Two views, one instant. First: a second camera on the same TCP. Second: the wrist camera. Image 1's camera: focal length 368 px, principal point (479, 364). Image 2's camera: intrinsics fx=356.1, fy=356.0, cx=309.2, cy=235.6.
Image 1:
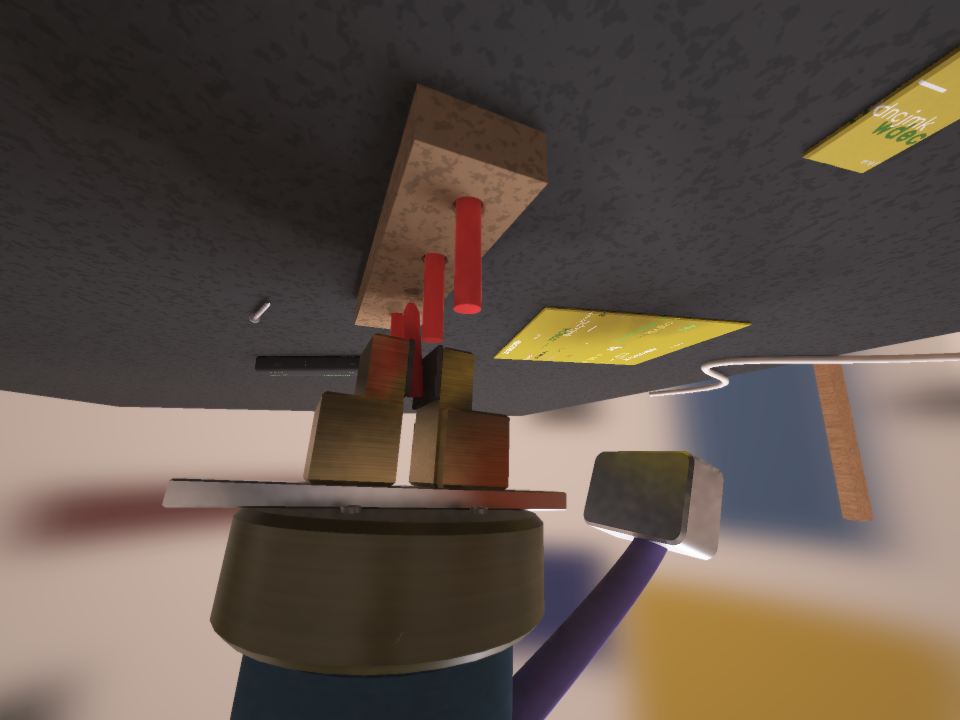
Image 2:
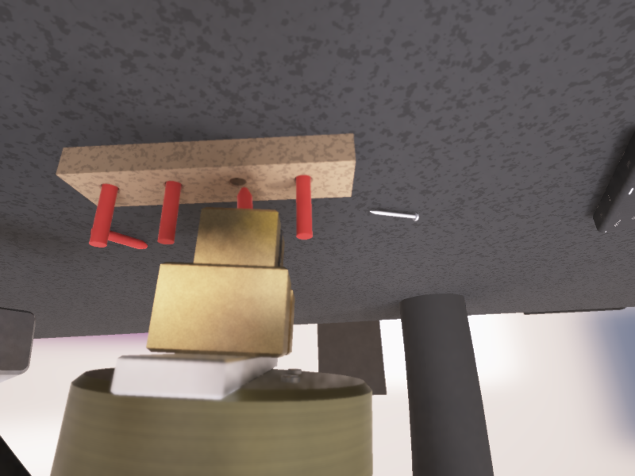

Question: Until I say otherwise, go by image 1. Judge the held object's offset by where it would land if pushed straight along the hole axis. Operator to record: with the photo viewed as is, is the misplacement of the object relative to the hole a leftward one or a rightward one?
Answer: Leftward

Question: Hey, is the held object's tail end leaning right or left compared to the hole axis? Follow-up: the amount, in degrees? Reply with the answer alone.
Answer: right, 5°

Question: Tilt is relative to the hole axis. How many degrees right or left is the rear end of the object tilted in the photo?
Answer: 5° right.

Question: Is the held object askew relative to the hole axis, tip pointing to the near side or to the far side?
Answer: near side

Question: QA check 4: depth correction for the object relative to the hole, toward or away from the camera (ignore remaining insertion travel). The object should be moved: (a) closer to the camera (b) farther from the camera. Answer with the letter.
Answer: a
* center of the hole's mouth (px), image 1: (413, 292)
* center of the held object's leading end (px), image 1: (411, 303)
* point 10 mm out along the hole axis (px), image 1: (412, 321)
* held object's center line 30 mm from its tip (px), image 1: (415, 392)
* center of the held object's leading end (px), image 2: (244, 189)
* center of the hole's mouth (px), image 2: (238, 182)
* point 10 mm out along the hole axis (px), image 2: (236, 206)
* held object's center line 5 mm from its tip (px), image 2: (244, 200)
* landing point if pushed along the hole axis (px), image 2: (244, 182)
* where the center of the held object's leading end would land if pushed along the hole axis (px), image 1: (411, 295)
